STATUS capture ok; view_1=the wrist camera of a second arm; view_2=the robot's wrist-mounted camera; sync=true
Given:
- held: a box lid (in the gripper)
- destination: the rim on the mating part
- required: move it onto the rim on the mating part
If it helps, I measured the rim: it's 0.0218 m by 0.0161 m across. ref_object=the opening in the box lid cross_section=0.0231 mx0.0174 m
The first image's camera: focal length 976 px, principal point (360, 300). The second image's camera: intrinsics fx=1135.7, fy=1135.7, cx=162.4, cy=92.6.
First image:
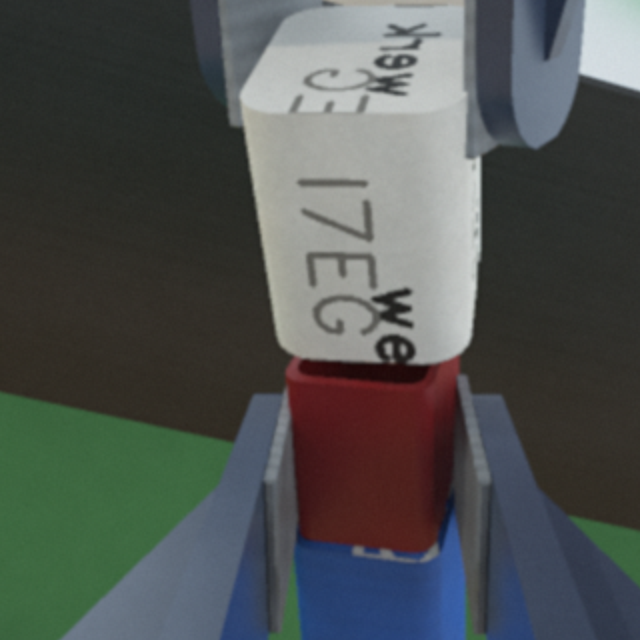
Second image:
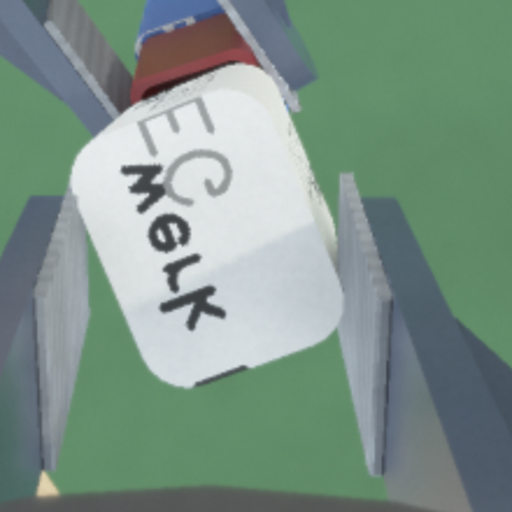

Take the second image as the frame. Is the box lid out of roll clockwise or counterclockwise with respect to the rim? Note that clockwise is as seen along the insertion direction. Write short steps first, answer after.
Across its leading end, its midline runs from (146, 215) to (305, 153)
Matched to the rim, that would run from (144, 209) to (307, 159)
So it's rolled about 4° counterclockwise
Final answer: counterclockwise

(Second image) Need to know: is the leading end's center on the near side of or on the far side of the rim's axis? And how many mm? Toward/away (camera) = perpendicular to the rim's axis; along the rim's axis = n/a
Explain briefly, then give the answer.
The second image: leading end at (225, 185), rim at (214, 143)
The first image: leading end at (384, 288), rim at (377, 338)
Let g be the gap along the axis, d the offset away from the second image's camera, and s the offset to the right in the second image
s ≈ 1.2 mm
In the second image it looks 5.1 mm out along the axis: 0.33 g + 0.94 d - 0.01 s = 5.1
In the first image it looks 5.7 mm out along the axis: 0.89 g + 0.39 d + 0.24 s = 5.7
Solving: g = 4.4 mm, d = 3.9 mm
Final answer: 3.9 mm to the far side

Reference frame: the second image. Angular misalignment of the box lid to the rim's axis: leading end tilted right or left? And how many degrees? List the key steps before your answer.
Leading end at (225, 185)
20 mm back along its center line: (212, 221)
If it were straight, that would be at (227, 254)
The difference has a component of 13.8 px left
At about 9.53 px/mm, that's 13.8 / 9.53 = 1.4 mm
Its tail end leans asin(1.4 / 20) = 4° that way, so its leading end points right
Final answer: 4° right

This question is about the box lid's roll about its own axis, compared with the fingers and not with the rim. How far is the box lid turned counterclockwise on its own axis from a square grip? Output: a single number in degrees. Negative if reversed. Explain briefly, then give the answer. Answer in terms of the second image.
Across its leading end, its midline runs from (146, 215) to (305, 153)
Square in the fingers, that would run from (140, 183) to (311, 186)
So it's rolled about 23° counterclockwise
Final answer: 23

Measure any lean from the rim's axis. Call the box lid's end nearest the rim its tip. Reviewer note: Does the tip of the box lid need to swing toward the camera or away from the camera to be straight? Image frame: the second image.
The tip needs to swing 10° toward the camera.

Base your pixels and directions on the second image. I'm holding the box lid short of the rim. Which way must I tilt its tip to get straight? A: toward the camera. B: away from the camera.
A
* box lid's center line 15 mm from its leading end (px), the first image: (375, 173)
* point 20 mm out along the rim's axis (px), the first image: (370, 168)
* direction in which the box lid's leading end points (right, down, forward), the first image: [0.07, 0.81, 0.59]
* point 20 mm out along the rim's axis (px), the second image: (215, 205)
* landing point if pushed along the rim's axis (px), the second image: (224, 172)
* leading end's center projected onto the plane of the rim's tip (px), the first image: (385, 323)
